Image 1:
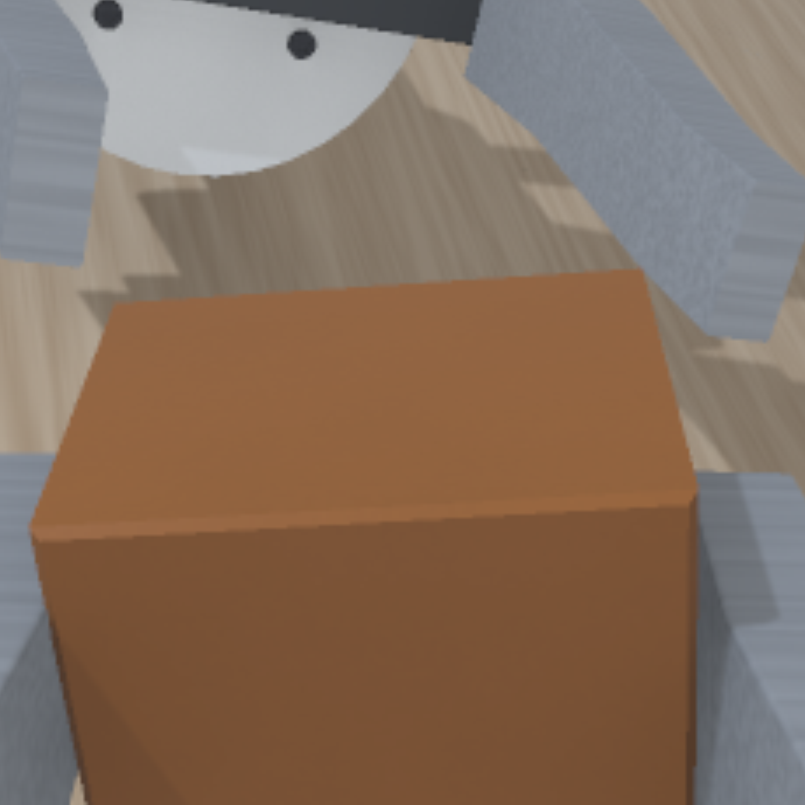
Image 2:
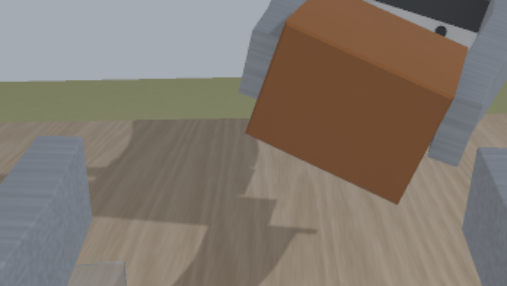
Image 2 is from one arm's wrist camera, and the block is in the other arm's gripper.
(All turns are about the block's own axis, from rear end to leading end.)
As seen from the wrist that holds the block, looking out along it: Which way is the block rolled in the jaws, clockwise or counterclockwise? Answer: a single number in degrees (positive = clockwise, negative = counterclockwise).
-6
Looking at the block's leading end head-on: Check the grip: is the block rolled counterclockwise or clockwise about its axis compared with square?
clockwise
